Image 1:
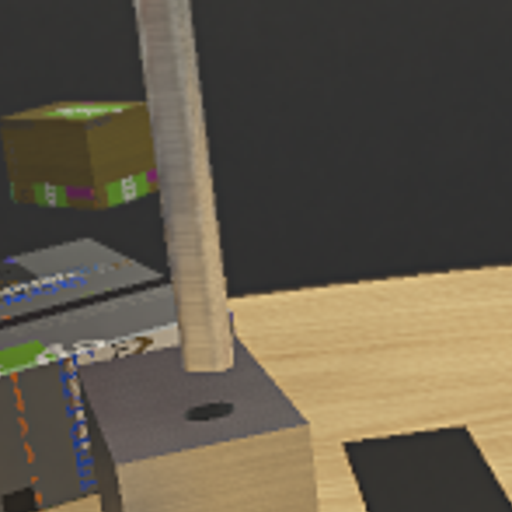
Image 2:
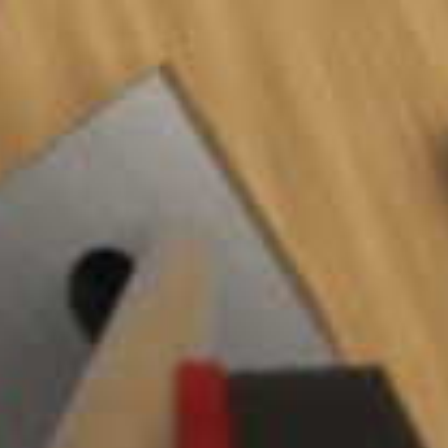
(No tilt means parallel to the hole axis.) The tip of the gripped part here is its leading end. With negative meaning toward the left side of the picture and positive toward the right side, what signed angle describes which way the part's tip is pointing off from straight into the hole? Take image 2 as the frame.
+2°

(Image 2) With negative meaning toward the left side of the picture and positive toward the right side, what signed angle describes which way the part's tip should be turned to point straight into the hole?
-2°

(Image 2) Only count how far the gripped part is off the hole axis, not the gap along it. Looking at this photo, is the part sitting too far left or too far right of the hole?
It's sitting too far right.

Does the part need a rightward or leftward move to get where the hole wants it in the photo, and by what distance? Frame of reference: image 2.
Leftward, 5.8 mm

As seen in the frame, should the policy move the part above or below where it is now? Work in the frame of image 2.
Below

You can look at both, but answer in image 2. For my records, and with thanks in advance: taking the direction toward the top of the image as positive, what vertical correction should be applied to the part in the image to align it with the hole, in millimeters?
-3.5 mm

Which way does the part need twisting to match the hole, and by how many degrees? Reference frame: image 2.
Counterclockwise, 32°
